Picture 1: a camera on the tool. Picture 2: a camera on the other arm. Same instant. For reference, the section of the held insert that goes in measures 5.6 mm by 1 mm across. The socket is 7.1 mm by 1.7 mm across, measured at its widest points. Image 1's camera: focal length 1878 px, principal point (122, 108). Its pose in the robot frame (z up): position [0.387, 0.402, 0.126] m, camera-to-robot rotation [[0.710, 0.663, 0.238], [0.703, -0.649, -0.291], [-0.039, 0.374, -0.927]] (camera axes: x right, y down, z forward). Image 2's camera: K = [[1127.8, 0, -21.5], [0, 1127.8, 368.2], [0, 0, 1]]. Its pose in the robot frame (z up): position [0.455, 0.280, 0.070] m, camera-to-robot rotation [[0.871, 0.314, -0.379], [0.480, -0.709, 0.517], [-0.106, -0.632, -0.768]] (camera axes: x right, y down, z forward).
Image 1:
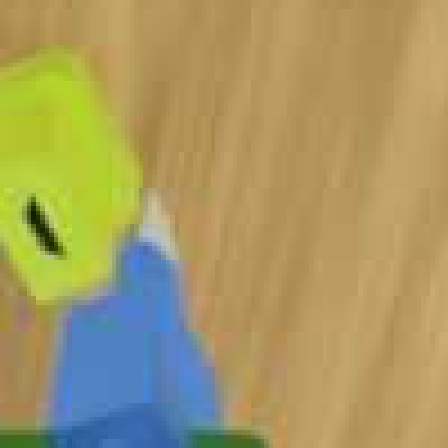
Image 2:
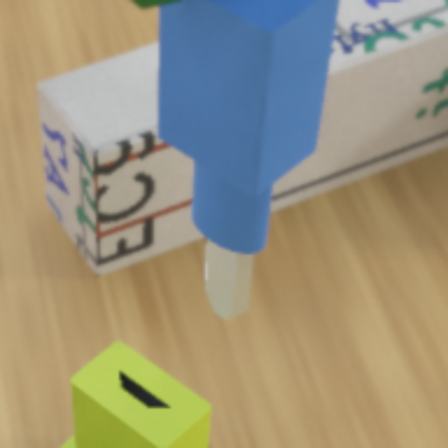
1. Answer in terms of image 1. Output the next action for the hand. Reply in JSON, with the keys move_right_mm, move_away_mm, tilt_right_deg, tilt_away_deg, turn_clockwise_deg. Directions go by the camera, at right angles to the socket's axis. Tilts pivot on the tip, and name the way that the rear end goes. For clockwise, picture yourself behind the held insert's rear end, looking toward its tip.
{"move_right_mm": -9.6, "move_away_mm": 5.0, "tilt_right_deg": 1, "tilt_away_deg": -2, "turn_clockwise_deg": -2}
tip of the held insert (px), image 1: (158, 207)
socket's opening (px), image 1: (41, 229)
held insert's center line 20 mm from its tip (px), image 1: (146, 332)
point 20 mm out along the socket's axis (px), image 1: (21, 343)
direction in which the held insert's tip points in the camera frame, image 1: [0.06, -0.41, 0.91]
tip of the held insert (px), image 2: (221, 314)
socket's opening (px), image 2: (139, 393)
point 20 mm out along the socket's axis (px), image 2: (140, 250)
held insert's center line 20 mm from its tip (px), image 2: (233, 167)
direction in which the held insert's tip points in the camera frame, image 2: [0.12, 0.60, 0.79]
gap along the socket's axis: 3.5 mm
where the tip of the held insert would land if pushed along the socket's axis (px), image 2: (219, 337)
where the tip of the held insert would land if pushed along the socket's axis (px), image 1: (159, 190)
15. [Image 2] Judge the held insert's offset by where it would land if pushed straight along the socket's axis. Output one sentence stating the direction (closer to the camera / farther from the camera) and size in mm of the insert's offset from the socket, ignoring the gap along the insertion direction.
The insert is 7.7 mm farther from the camera.
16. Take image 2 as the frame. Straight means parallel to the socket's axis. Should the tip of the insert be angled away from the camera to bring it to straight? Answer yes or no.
no
